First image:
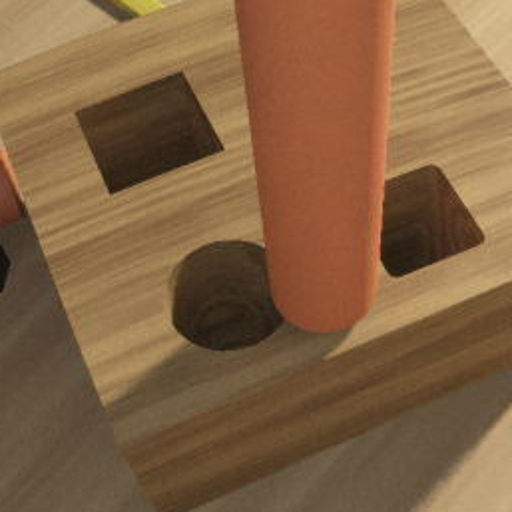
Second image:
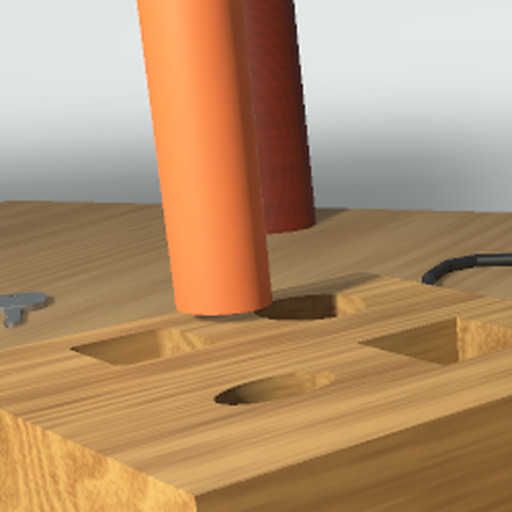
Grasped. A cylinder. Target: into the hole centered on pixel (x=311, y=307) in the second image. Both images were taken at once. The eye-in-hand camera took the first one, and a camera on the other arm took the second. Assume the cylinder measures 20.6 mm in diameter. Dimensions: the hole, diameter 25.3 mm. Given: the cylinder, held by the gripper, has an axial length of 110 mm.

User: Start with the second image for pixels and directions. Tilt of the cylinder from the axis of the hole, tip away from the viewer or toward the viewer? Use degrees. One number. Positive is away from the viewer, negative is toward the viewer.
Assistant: 0

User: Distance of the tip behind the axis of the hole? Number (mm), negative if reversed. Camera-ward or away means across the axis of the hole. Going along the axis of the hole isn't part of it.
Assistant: -2.6

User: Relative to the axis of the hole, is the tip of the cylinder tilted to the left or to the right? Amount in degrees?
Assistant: left, 1 degree
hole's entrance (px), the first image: [228, 293]
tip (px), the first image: [323, 285]
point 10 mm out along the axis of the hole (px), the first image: [223, 267]
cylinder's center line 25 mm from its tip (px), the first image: [321, 211]
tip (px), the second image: [224, 304]
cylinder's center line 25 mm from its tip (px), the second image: [211, 184]
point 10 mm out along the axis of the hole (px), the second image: [306, 261]
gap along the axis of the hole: 2.8 mm
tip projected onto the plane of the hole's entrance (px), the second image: [226, 316]
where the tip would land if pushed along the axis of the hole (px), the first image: [323, 292]

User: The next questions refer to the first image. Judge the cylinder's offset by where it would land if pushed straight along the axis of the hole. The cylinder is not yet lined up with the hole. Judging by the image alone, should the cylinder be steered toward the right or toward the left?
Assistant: Toward the left
